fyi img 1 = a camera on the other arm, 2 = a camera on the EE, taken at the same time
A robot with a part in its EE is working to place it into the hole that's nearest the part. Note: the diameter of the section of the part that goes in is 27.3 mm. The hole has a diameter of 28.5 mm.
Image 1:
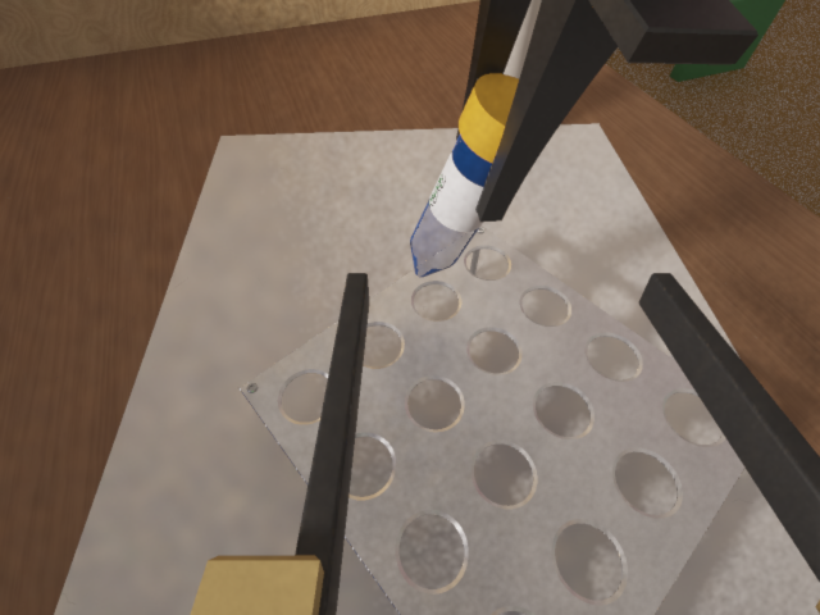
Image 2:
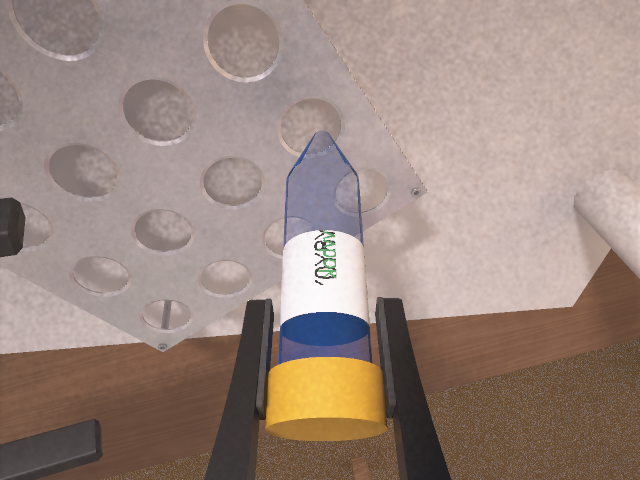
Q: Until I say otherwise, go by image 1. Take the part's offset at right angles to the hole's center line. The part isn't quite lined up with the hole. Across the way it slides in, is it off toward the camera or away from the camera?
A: toward
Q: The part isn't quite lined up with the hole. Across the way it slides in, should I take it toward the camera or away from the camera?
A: away
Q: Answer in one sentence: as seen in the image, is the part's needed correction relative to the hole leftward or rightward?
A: Its needed correction is rightward.
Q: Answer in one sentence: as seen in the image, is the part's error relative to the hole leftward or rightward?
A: Its error is leftward.
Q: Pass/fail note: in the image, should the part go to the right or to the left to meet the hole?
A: To the right
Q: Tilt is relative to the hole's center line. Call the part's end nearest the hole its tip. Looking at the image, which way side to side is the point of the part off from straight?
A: Left
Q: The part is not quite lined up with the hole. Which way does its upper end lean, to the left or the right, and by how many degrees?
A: To the right, 17°
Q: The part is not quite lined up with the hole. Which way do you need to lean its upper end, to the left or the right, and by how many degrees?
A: To the left, 17°
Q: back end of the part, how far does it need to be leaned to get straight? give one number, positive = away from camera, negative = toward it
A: +5°
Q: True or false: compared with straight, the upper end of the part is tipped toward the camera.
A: True
